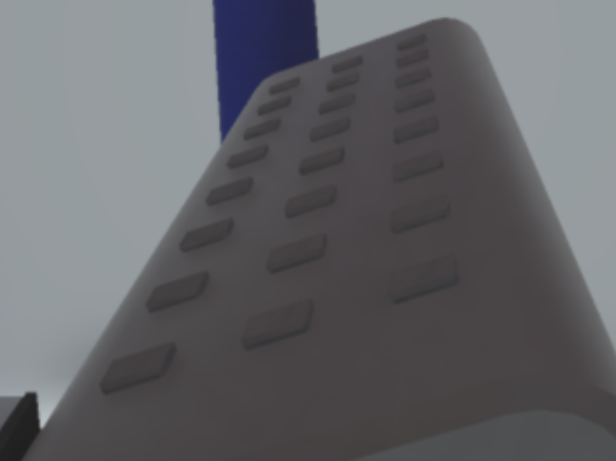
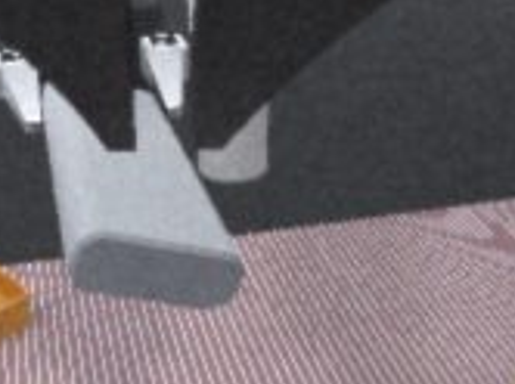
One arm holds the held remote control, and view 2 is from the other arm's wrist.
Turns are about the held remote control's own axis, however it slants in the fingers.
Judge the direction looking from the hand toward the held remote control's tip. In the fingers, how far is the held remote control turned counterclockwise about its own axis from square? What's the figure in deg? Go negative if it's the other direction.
+20

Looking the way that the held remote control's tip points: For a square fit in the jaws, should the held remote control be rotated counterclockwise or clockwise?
Clockwise

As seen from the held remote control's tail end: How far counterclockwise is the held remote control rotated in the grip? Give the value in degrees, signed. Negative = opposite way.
+20

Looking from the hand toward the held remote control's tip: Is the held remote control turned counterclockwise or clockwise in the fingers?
Counterclockwise
